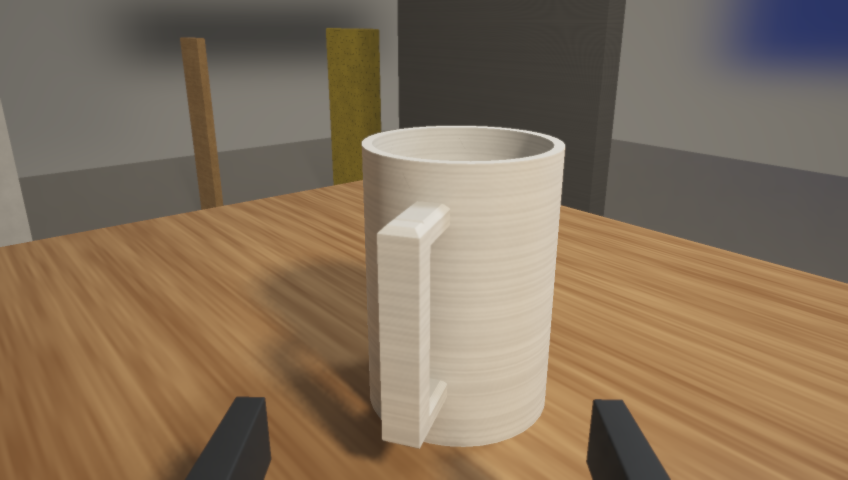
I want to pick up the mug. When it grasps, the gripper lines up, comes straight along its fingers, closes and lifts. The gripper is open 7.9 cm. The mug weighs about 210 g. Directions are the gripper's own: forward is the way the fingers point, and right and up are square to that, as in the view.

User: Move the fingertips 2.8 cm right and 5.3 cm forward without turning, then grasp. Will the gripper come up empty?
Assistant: Yes.

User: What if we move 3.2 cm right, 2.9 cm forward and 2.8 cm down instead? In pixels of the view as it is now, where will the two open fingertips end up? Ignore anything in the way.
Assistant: (404, 446) and (663, 448)

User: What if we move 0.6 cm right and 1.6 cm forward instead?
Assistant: (304, 392) and (596, 394)

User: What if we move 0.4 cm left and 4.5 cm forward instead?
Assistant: (291, 340) and (542, 342)

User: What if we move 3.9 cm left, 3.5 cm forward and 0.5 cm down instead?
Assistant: (172, 367) and (432, 369)

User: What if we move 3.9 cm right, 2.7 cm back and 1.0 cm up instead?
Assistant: (425, 473) and (825, 477)

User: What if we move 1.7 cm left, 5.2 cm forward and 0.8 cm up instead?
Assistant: (252, 308) and (497, 309)
